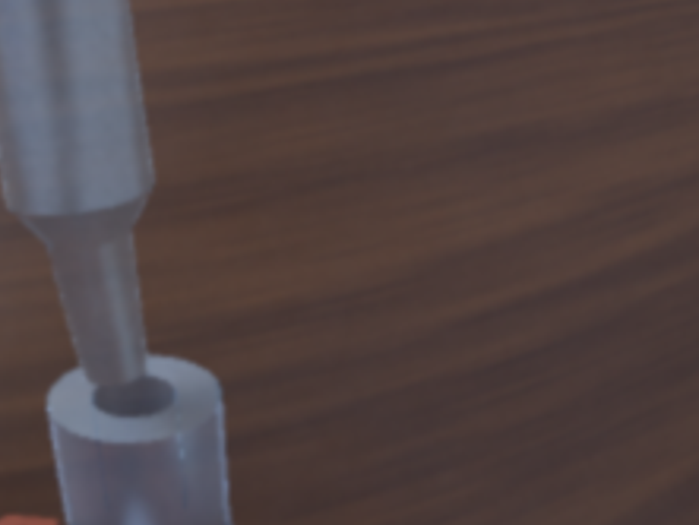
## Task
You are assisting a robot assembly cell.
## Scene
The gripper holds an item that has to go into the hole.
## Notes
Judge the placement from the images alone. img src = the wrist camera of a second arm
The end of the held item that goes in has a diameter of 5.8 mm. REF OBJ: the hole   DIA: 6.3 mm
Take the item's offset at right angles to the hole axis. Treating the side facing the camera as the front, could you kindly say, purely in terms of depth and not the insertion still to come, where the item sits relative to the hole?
In front of it
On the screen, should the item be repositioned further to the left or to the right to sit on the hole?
It should be repositioned further to the right.
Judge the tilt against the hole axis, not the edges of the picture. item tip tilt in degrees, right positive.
5
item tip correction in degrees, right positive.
-5
